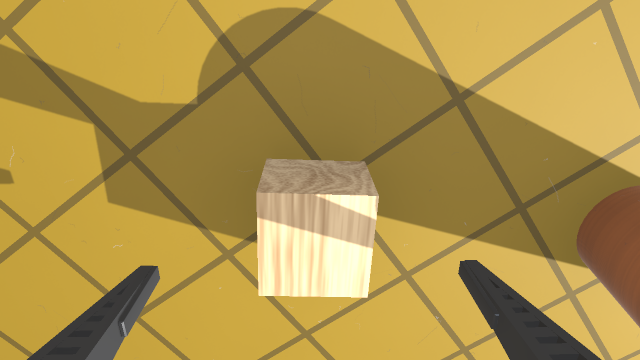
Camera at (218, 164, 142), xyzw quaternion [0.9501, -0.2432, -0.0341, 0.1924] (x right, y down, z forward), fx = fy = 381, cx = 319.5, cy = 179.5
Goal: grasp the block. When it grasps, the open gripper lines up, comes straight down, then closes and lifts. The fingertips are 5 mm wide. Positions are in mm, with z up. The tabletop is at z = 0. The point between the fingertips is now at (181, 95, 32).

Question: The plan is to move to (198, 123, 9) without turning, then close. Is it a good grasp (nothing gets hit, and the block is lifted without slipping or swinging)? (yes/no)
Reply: no
